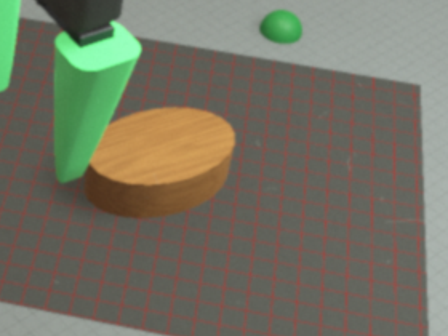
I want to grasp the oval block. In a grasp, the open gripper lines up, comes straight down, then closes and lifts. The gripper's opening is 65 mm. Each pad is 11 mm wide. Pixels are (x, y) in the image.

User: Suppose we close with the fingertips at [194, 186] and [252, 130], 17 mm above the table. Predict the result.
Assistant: A finger hits the oval block on the way in.
